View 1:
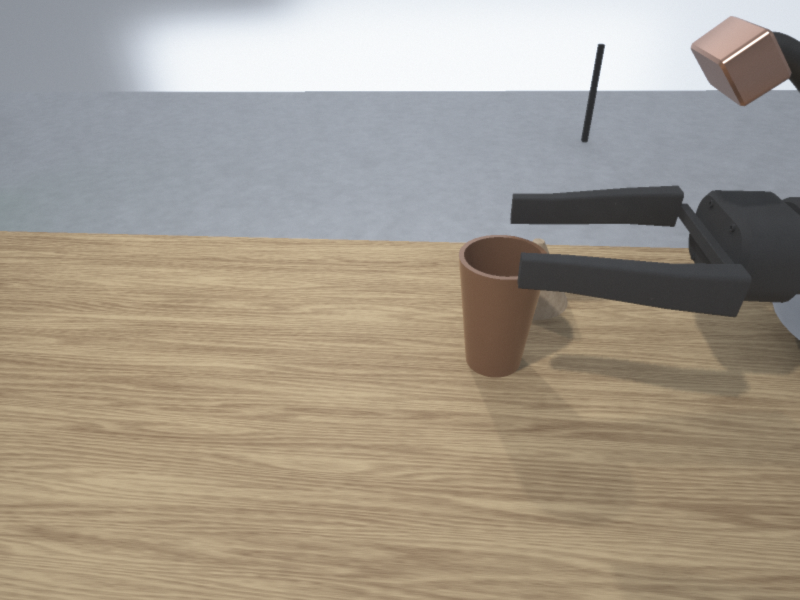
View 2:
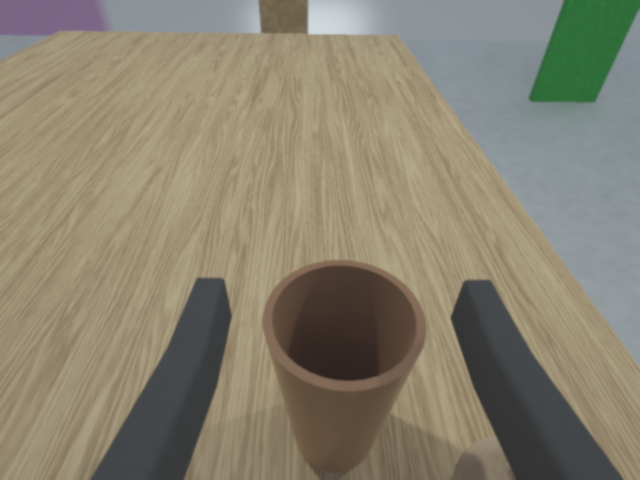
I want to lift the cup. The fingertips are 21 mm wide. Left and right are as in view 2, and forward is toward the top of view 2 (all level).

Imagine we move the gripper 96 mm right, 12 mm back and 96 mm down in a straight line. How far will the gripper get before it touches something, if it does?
About 16 mm
